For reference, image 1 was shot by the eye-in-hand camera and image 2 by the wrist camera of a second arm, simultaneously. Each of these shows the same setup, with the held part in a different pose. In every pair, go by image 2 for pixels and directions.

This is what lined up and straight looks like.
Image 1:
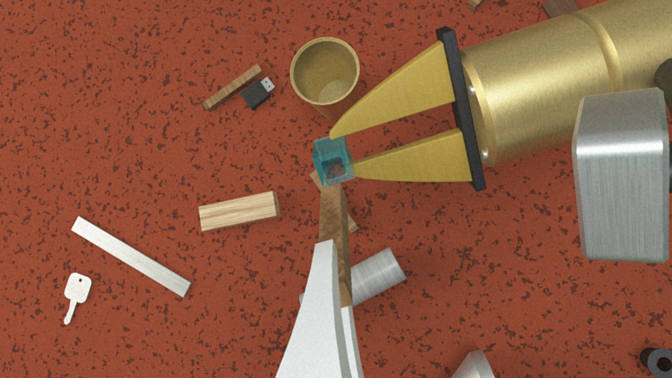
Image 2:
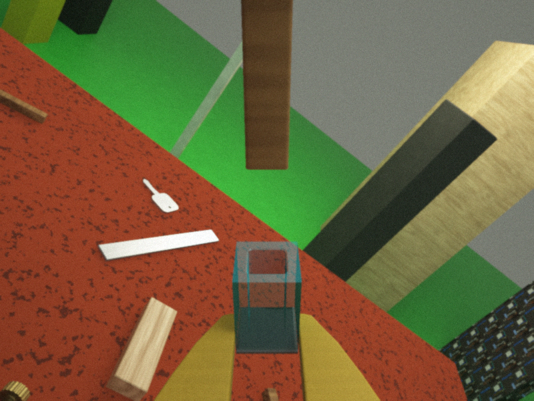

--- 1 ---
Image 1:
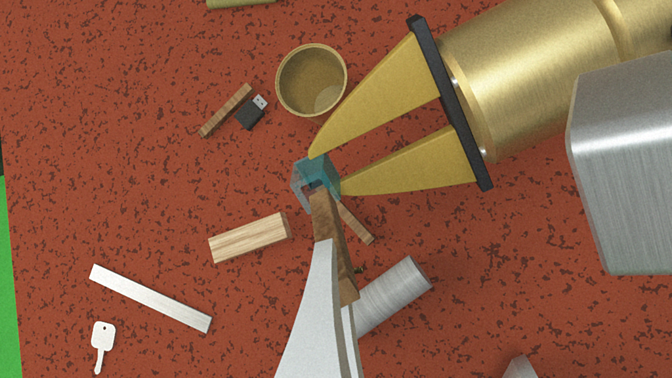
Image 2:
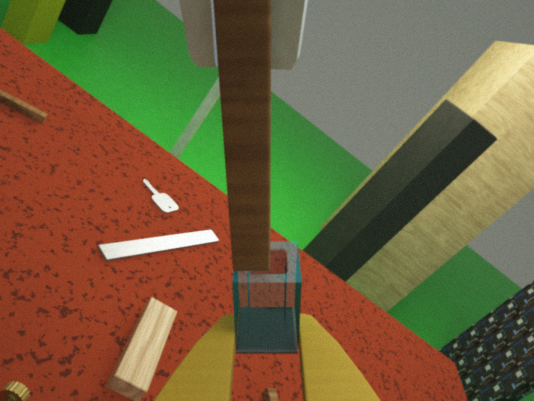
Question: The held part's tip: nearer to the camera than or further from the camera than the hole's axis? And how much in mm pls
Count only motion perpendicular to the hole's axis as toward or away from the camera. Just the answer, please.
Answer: Nearer, 2 mm
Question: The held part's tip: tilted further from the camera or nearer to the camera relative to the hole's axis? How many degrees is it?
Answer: Further, 6.7°
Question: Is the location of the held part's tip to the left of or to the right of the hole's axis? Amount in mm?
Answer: Left, 4 mm
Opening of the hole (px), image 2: (267, 260)
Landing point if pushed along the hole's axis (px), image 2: (252, 264)
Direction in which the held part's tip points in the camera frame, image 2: [0.00, 0.81, 0.59]

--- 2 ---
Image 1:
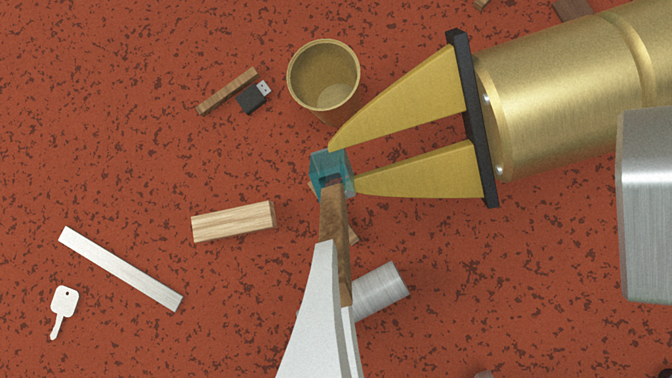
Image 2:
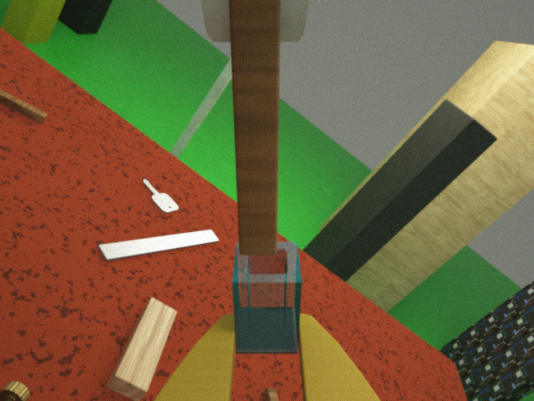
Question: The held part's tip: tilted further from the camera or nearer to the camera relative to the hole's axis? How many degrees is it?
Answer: 0.0°
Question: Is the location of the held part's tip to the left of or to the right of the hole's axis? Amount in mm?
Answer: Left, 2 mm
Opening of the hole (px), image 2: (267, 260)
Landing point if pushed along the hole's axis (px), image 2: (258, 260)
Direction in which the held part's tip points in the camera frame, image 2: [0.00, 0.87, 0.49]

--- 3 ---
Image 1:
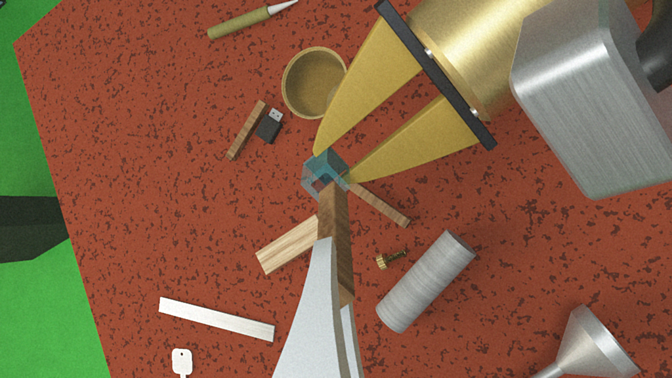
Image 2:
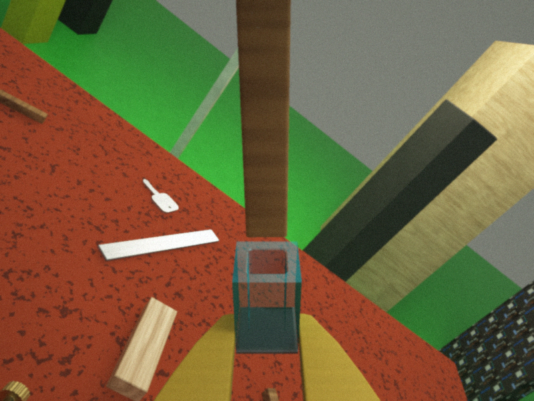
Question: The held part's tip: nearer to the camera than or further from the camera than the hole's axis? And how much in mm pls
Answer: Nearer, 5 mm
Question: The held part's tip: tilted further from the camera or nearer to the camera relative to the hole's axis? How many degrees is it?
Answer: 0.0°
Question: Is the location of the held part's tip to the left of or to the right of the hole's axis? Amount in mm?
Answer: 0 mm
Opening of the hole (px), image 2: (267, 260)
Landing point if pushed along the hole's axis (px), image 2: (266, 272)
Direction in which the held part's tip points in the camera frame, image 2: [0.01, 0.87, 0.49]
